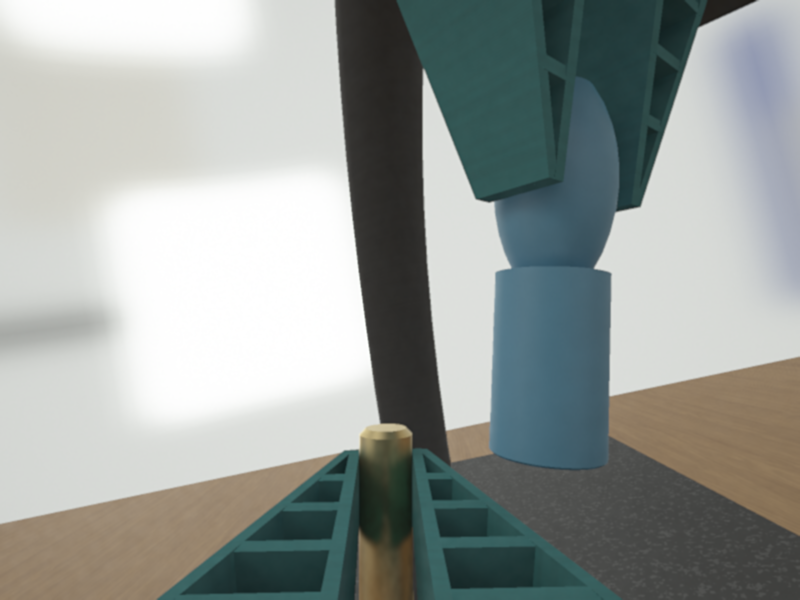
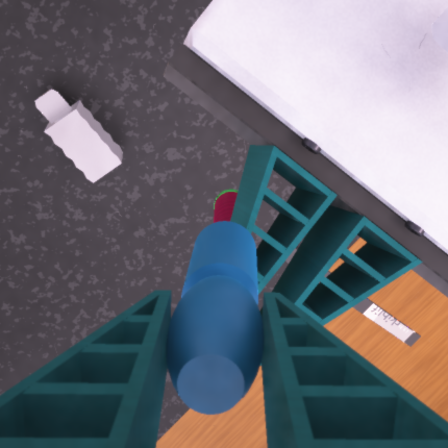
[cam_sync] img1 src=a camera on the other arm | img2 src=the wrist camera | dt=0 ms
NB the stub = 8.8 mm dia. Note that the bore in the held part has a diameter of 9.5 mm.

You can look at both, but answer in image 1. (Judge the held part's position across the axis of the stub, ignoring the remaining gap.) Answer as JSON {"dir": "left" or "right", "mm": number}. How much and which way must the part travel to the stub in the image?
{"dir": "left", "mm": 22.5}
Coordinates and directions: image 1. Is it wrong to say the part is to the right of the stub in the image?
No
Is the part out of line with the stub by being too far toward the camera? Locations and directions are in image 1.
Yes
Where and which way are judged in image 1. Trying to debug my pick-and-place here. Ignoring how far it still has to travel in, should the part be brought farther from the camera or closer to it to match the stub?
Farther
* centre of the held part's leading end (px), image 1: (546, 454)
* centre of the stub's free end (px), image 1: (385, 427)
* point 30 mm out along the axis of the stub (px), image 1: (385, 248)
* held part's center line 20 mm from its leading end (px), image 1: (551, 292)
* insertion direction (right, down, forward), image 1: [0.01, 1.00, -0.07]
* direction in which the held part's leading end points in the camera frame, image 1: [-0.05, 1.00, -0.07]
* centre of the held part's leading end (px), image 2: (225, 250)
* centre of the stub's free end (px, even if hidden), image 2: (234, 362)
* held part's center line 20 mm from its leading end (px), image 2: (220, 293)
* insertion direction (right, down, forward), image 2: [-0.04, -0.21, 0.98]
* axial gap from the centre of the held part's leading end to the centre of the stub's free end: 0.5 mm
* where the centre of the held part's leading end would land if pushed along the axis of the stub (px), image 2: (225, 249)
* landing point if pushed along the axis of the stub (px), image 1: (546, 458)
